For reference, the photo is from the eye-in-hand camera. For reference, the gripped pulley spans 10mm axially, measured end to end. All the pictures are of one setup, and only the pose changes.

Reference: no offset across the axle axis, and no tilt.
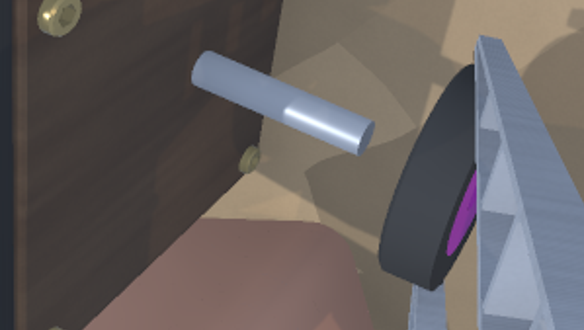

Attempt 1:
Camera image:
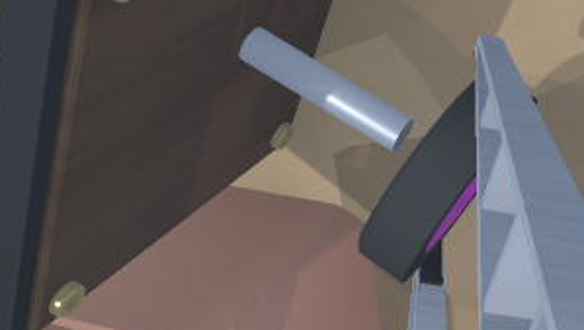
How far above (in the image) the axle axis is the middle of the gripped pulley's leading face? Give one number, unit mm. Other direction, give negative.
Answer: -1

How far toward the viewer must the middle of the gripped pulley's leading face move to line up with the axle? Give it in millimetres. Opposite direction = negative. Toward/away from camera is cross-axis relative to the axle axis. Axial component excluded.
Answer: -1

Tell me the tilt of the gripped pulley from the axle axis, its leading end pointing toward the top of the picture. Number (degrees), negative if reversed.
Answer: 5

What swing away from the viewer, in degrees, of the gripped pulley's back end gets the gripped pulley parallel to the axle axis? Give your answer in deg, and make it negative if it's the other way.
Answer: -3

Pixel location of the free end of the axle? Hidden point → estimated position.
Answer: [403, 135]

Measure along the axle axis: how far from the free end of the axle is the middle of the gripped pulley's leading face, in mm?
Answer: 6 mm

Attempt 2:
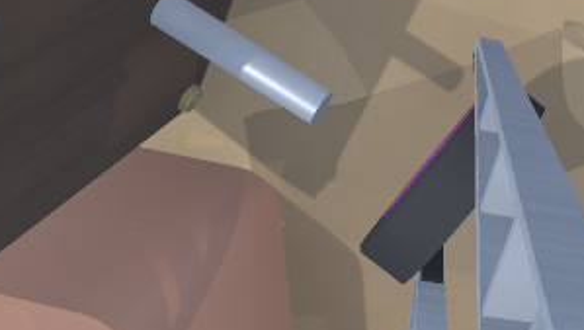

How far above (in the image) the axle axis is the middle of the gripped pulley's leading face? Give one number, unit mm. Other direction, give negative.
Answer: 3

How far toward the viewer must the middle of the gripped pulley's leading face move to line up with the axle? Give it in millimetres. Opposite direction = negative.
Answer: -1

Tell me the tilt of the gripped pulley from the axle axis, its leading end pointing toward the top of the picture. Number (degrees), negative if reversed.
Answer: 6

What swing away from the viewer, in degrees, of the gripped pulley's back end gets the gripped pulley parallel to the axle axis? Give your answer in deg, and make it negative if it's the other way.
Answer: -5

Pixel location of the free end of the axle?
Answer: [321, 108]

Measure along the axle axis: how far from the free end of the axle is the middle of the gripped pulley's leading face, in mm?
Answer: 21 mm

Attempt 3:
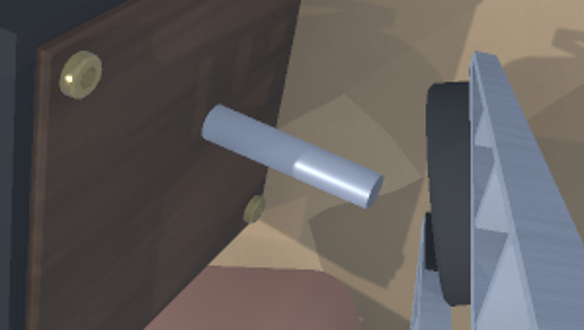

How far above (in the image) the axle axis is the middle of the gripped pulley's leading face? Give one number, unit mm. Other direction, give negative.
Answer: 4

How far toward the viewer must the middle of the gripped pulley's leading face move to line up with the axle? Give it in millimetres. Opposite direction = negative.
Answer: 1

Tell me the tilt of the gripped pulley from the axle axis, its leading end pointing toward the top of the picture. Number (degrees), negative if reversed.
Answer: -28

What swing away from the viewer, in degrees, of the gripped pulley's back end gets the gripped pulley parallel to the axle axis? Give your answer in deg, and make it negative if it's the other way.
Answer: -4

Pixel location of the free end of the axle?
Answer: [375, 192]

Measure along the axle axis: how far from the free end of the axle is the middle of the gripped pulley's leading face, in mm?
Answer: 11 mm
